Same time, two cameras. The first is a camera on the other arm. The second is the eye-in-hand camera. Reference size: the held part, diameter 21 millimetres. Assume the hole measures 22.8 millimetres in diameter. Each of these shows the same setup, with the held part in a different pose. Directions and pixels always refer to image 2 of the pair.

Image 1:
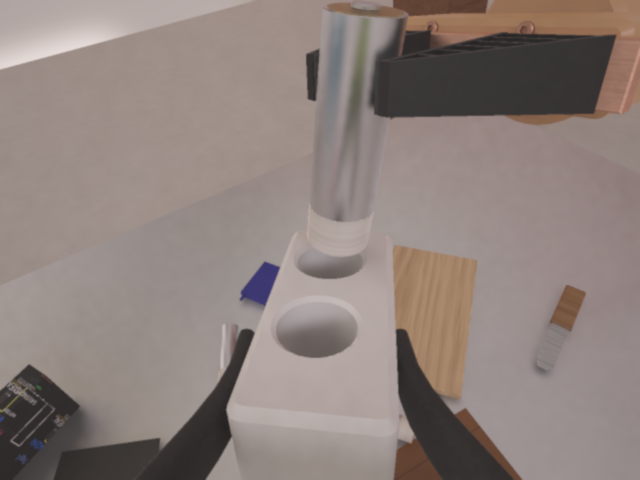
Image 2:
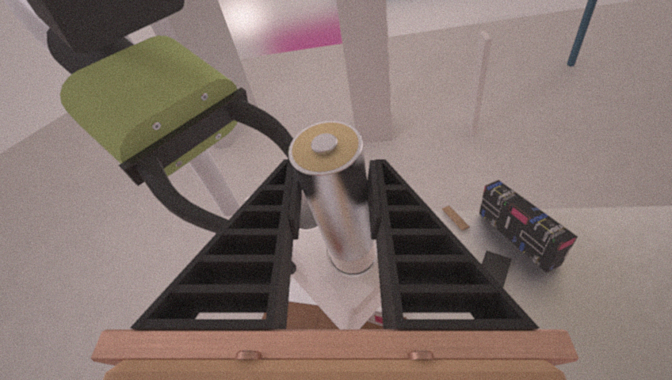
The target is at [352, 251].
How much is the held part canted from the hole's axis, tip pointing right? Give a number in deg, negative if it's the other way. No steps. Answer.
9.2

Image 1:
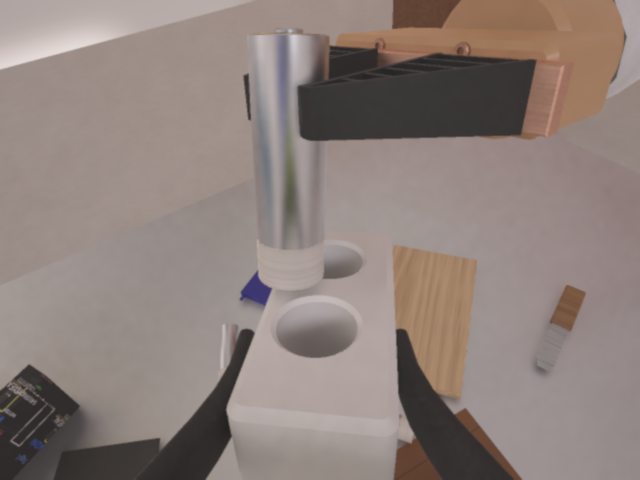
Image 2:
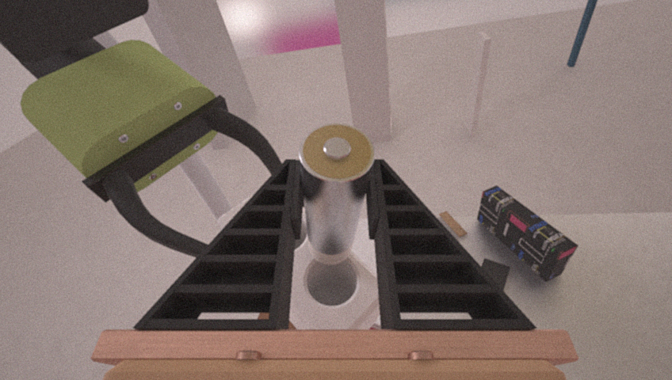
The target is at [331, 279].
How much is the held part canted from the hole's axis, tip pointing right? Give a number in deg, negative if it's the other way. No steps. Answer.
-2.0

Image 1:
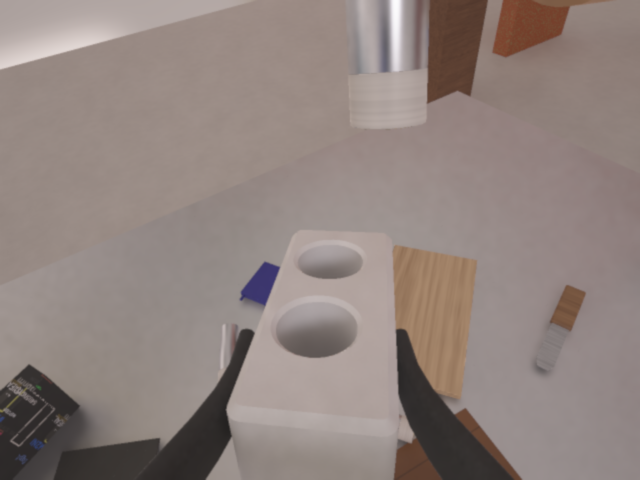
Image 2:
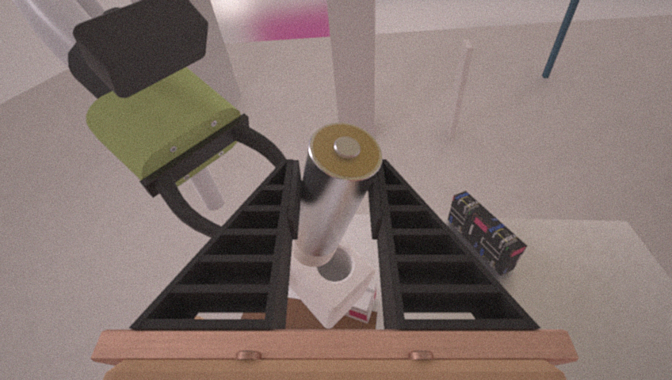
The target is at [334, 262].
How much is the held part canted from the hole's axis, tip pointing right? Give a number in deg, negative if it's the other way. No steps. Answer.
-6.6
